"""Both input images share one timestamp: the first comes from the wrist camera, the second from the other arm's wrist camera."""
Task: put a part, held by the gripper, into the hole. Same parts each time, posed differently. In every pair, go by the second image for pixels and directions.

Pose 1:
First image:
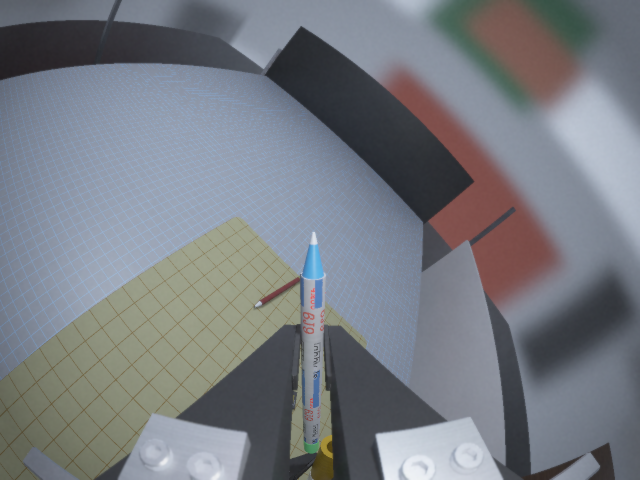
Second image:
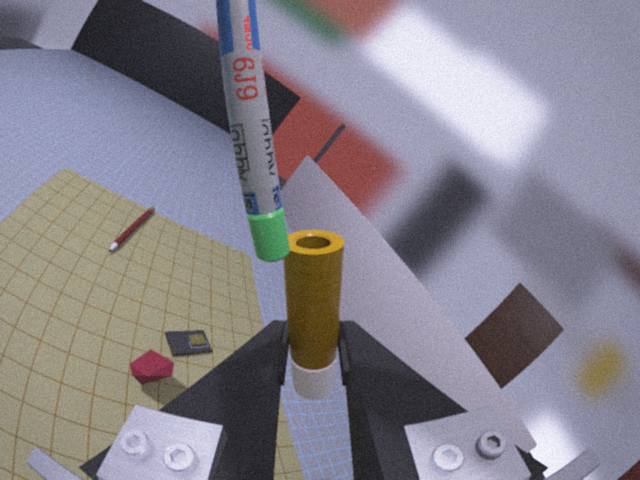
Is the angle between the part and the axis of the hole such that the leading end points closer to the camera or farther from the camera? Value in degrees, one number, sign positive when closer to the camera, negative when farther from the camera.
-3

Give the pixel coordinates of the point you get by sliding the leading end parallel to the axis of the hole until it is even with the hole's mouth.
[274, 257]

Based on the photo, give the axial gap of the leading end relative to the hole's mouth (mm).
0.6

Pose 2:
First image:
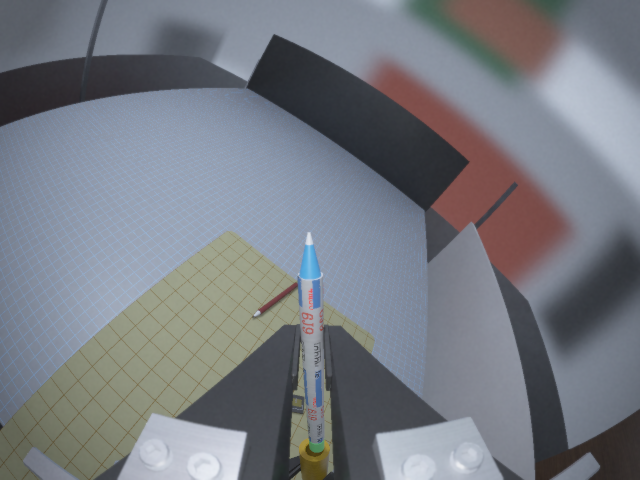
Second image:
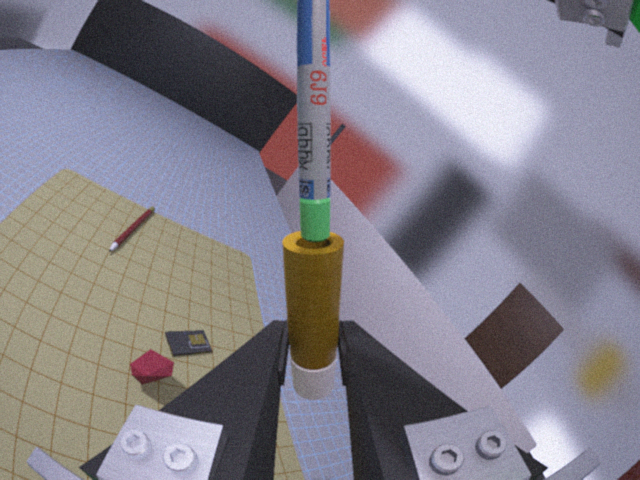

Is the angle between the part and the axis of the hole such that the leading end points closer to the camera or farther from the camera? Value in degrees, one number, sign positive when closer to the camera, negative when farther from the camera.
-1

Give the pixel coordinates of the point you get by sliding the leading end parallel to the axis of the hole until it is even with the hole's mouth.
[315, 238]

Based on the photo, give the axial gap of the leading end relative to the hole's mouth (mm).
0.2
